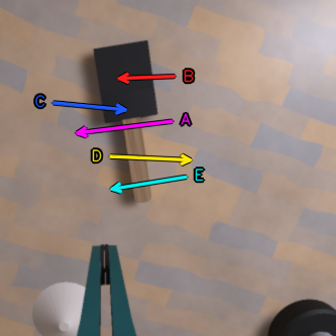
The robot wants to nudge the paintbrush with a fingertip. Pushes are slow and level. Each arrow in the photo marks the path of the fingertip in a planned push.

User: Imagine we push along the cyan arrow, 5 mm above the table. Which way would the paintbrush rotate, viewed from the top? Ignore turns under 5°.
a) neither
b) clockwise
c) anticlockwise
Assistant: b
